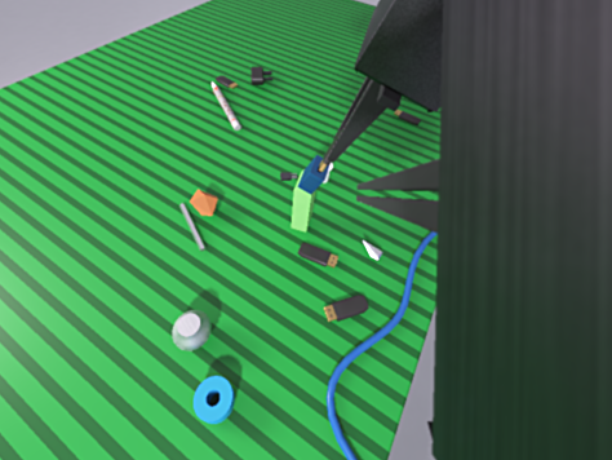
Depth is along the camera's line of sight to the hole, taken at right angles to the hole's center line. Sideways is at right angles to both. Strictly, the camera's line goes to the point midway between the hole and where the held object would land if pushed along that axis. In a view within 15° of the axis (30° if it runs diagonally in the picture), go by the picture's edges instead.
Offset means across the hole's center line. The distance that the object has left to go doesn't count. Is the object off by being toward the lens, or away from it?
Toward the lens, 10.4 mm.
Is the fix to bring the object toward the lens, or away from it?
Away from the lens, 10.4 mm.
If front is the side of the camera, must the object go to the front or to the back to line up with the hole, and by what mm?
To the back, 10.4 mm.
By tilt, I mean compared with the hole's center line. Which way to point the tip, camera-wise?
Away from the camera.
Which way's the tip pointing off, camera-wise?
Toward the camera.
